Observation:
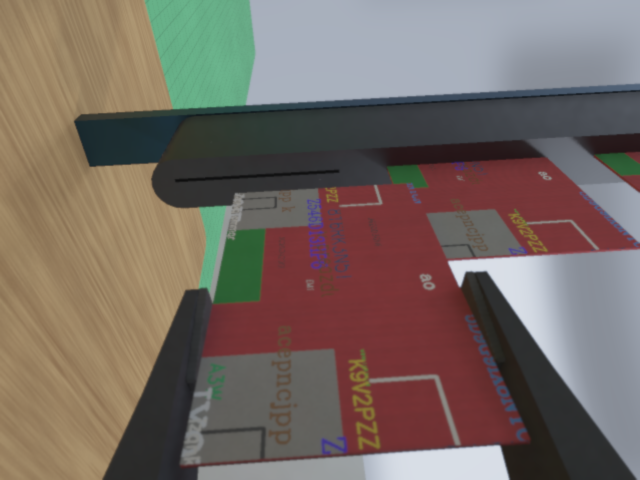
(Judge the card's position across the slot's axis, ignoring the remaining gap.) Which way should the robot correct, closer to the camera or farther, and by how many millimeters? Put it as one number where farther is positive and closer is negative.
+3 mm

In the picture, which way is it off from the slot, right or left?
right

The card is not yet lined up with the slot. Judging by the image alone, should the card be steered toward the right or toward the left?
Toward the left

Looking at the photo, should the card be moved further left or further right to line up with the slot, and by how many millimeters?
Further left, 21 mm
